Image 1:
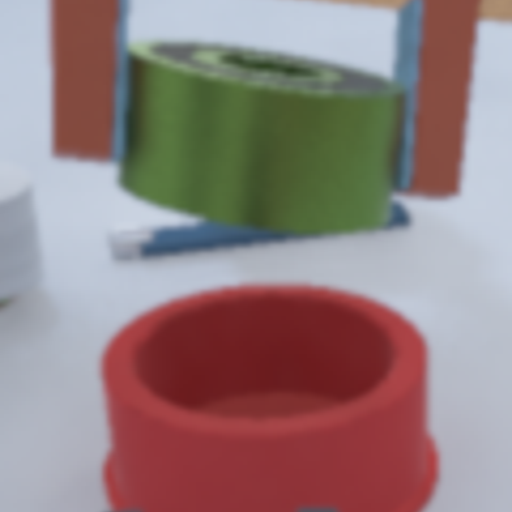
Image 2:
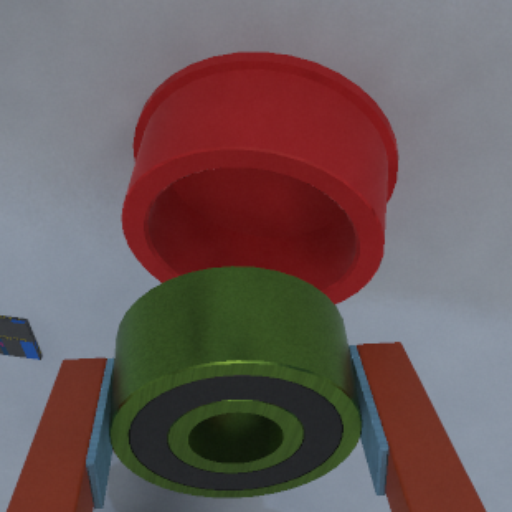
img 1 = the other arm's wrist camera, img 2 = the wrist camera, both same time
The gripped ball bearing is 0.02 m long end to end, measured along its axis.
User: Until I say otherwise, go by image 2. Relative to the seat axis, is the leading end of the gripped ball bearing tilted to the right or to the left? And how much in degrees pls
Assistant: left, 10°
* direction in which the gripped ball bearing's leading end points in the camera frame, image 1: [-0.16, 0.90, 0.41]

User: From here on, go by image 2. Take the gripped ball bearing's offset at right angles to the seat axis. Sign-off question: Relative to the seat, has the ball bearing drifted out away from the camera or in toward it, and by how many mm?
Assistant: In toward the camera, 1.8 mm

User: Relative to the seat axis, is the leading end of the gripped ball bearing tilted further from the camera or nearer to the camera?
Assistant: further
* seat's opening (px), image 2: [249, 245]
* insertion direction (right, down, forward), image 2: [0.16, -0.84, 0.52]
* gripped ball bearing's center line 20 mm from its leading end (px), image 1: [269, 66]
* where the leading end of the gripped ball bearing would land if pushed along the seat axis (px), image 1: [263, 346]
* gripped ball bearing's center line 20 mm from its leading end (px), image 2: [235, 439]
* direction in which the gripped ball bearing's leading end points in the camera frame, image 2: [-0.03, -0.76, 0.65]
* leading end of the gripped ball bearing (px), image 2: [231, 347]
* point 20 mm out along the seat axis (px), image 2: [236, 325]
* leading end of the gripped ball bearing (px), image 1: [254, 198]
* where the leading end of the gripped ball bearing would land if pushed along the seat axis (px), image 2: [249, 239]
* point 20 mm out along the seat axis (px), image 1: [259, 238]
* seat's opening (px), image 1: [265, 351]
